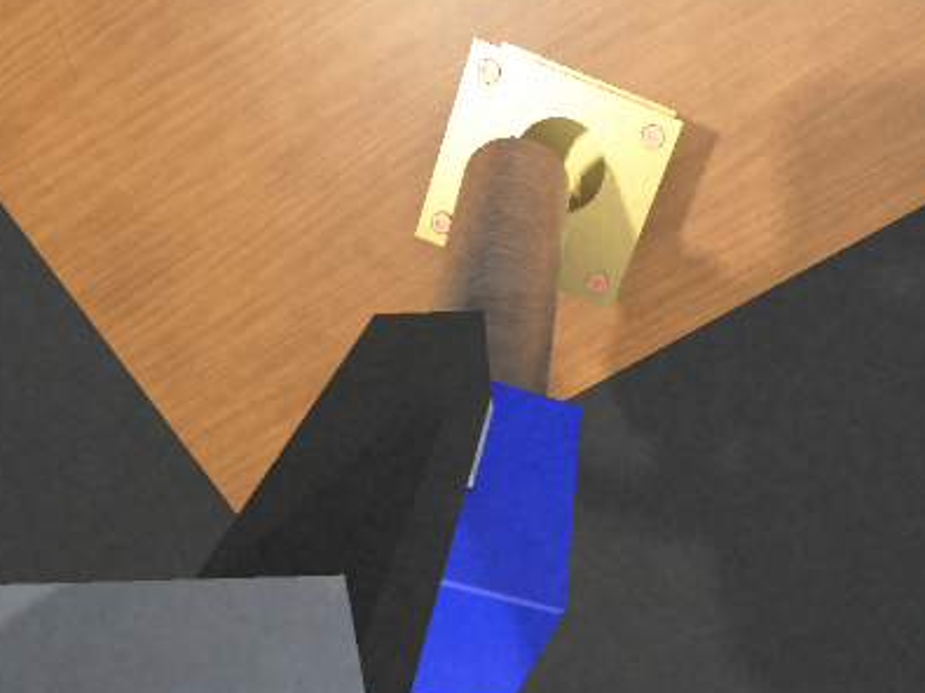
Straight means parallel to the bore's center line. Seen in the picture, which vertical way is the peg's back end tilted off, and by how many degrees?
Down, 24°
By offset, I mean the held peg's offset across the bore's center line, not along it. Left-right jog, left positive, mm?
-5.5 mm
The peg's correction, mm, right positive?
5.5 mm
